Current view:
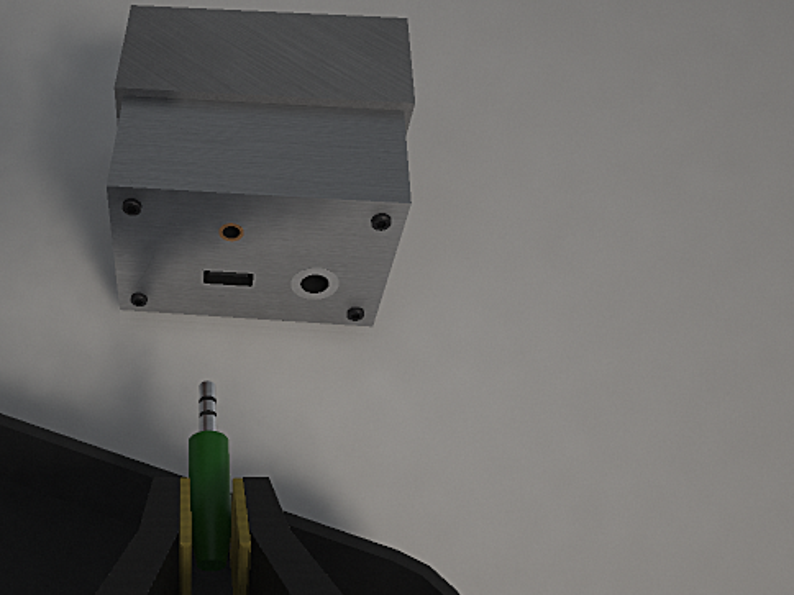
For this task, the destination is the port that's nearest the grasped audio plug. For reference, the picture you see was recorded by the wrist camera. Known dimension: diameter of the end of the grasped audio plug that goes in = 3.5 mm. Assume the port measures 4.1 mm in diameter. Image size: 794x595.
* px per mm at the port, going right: 4.3
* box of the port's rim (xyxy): [222, 226, 240, 238]
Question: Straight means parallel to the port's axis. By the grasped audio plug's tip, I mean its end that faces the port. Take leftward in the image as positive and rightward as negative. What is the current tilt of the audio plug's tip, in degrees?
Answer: 5°
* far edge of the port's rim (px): (230, 238)
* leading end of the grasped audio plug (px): (207, 384)
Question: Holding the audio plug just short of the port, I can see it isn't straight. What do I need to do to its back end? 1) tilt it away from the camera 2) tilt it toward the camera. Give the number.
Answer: 1
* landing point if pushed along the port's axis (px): (220, 229)
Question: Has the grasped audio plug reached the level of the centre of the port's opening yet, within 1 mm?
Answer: no
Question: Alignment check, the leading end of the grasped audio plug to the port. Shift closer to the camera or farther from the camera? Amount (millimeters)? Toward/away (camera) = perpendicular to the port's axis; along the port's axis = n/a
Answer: farther, 0.7 mm
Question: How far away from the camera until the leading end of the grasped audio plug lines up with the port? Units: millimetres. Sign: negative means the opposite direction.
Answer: +0.7
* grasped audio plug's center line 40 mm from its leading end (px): (211, 564)
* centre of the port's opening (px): (231, 232)
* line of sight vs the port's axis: 46 degrees
